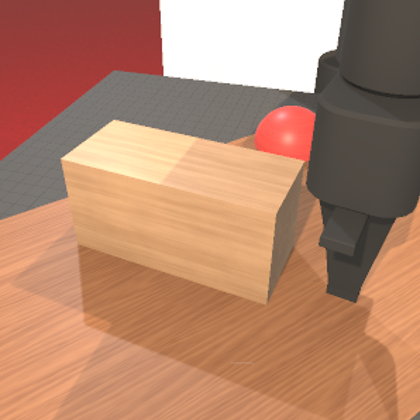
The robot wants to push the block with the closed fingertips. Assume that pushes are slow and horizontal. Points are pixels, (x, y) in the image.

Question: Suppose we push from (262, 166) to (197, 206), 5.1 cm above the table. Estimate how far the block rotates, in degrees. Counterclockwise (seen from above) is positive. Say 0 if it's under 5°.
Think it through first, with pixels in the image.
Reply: In the image, it goes mostly left.
The center of mass is at (184, 205). Projected to the push's height, it's at (183, 186).
The push's line passes below the center of mass.
Pushing left, below the center of mass, turns it clockwise.
Answer: -32
